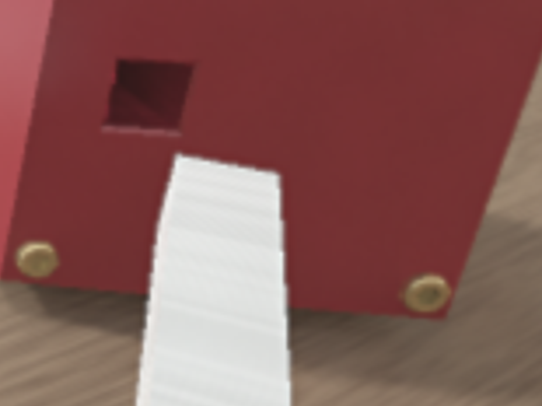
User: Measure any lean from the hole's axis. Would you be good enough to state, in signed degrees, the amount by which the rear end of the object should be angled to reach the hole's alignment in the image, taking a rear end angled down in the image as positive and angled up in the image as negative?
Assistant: -9°
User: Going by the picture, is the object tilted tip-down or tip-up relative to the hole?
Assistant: tip-up
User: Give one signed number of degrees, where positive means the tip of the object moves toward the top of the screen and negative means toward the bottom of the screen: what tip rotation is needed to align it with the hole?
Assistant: -9
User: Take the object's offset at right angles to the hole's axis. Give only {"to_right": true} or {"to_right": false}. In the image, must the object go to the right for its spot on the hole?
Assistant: {"to_right": true}
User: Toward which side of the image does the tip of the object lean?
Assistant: Right
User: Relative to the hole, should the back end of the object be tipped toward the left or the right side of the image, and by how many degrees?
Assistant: Toward the right side, 23 degrees
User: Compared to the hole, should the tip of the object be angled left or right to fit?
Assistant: Left.
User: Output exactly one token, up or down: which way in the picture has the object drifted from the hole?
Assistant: down
